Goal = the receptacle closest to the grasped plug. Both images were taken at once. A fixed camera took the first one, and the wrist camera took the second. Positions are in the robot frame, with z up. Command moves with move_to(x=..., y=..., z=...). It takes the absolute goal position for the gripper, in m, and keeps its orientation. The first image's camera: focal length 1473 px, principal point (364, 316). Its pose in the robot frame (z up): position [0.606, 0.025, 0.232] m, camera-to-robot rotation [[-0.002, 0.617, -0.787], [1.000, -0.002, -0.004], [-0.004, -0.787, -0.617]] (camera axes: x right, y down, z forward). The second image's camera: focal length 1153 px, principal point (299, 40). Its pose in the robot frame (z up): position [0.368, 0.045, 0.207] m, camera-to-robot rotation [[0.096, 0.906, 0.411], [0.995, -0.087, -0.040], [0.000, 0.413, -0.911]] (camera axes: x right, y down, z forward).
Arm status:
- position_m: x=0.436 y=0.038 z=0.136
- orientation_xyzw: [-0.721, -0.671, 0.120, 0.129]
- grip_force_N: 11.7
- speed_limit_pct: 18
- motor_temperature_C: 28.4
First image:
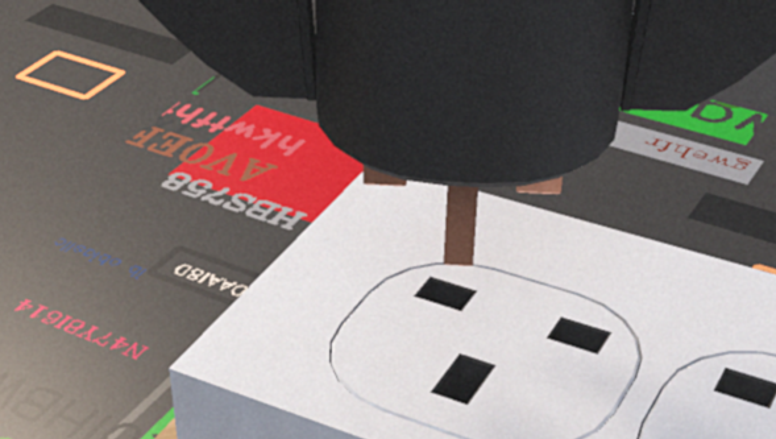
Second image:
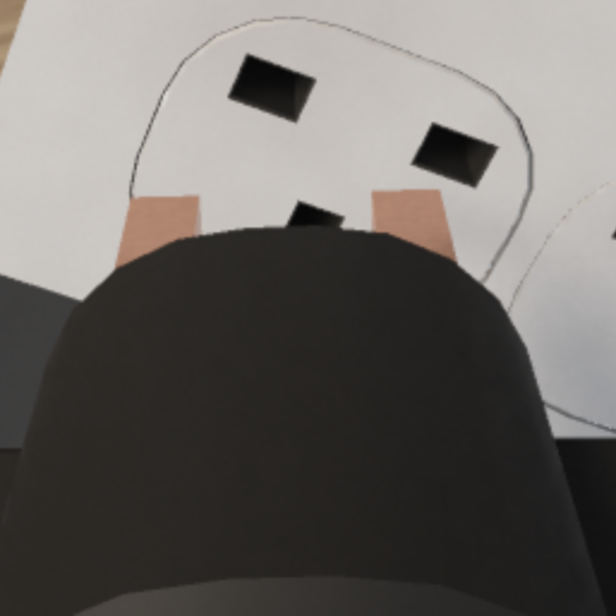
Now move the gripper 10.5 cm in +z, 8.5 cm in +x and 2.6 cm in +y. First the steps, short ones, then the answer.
Now at x=0.436 y=0.038 z=0.136
Move by x=0.085 y=0.026 z=0.105
x: 0.436 + 0.085 = 0.521
y: 0.038 + 0.026 = 0.064
z: 0.136 + 0.105 = 0.241
Answer: move_to(x=0.521, y=0.064, z=0.241)
